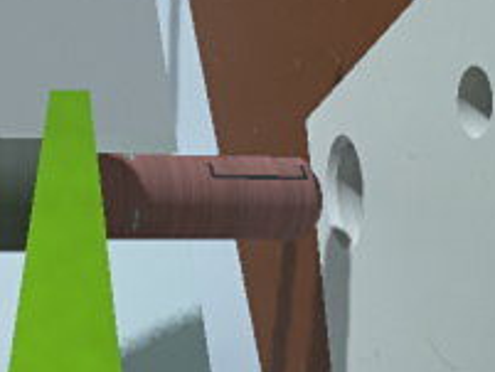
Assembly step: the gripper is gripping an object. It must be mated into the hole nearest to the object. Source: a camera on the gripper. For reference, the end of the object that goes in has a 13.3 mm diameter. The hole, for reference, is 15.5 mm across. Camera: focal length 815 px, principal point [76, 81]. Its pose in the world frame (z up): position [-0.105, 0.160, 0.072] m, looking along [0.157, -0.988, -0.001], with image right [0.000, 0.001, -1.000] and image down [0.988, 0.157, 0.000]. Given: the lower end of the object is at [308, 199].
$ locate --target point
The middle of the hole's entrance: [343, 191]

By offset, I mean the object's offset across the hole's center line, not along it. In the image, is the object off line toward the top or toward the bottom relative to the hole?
Toward the bottom

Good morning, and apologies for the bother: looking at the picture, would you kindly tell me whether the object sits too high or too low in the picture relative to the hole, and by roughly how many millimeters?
Too low, by 1.3 mm

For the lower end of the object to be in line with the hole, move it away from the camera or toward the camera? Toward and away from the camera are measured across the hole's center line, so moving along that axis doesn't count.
Toward

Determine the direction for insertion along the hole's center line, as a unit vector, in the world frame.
[0.00, 0.00, -1.00]

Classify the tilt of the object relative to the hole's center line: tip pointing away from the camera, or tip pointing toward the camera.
Away

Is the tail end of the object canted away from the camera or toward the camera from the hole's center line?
Toward

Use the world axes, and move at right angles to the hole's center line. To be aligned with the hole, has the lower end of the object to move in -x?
Yes

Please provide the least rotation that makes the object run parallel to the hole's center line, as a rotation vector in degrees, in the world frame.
[10, 4, 0]

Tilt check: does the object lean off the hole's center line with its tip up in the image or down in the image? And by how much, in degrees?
Down, 0.9 degrees

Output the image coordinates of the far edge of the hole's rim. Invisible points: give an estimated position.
[328, 191]

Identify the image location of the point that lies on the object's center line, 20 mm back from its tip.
[190, 197]

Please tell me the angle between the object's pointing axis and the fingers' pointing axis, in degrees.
83.1 degrees

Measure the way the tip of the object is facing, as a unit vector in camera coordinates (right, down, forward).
[0.98, 0.04, 0.18]

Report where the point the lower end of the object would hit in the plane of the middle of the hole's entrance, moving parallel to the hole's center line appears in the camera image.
[339, 199]
